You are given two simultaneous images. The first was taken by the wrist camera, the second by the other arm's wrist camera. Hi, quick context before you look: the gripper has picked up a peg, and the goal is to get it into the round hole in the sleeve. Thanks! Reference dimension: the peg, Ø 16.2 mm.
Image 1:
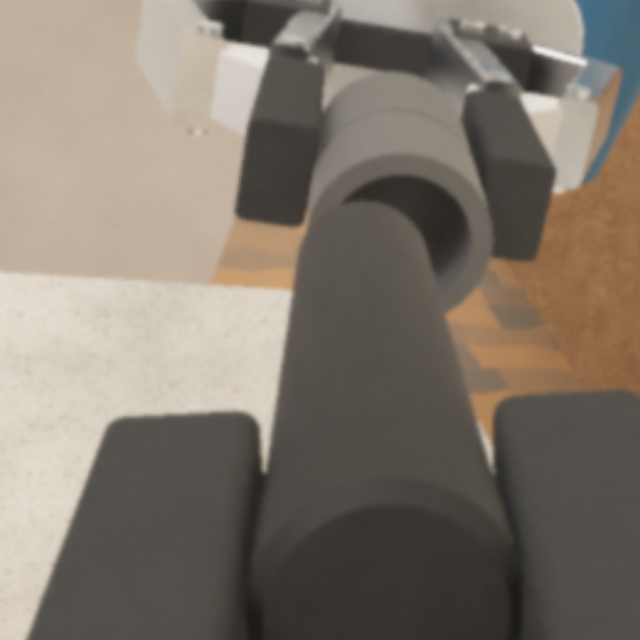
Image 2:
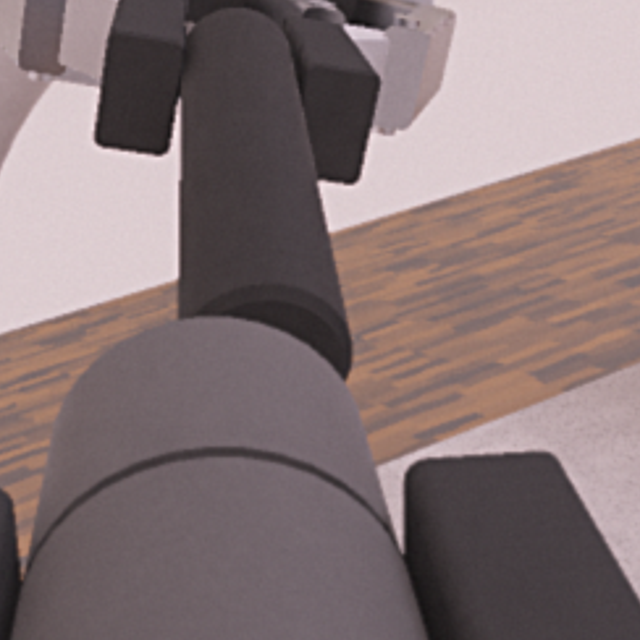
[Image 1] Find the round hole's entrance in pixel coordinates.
(399, 242)
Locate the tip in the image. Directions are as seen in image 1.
(362, 262)
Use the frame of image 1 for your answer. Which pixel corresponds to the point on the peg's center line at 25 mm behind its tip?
(367, 328)
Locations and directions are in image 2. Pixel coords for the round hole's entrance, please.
(208, 461)
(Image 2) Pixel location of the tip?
(265, 365)
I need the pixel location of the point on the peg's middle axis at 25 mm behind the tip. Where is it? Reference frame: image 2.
(252, 228)
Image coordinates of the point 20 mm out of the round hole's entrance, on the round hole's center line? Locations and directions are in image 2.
(203, 351)
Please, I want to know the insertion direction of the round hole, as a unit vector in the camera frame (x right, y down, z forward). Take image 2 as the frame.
[0.07, 0.31, -0.95]
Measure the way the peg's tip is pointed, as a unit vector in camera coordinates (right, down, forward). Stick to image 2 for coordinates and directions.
[0.06, 0.46, -0.88]
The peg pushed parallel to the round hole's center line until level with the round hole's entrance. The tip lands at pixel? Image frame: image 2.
(277, 436)
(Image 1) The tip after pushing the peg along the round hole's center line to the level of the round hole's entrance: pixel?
(361, 223)
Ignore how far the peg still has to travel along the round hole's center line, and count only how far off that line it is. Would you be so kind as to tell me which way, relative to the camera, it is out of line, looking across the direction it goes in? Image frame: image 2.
Toward the camera
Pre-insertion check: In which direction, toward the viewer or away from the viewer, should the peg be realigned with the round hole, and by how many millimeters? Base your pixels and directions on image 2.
Away from the viewer, 1.6 mm
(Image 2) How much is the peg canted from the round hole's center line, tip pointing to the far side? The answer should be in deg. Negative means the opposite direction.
9.4
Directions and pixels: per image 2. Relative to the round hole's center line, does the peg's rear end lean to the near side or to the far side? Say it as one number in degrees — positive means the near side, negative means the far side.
9.4
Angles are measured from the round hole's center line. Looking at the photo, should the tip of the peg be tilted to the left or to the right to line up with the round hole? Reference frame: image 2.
To the right.
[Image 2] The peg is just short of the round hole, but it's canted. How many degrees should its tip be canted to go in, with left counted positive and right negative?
-1.5°
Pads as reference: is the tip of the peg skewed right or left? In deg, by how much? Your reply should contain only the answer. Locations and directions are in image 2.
1.0 degrees right
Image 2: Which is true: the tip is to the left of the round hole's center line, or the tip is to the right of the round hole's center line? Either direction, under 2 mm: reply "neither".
right
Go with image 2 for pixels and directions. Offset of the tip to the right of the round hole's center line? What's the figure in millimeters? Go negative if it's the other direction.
5.7
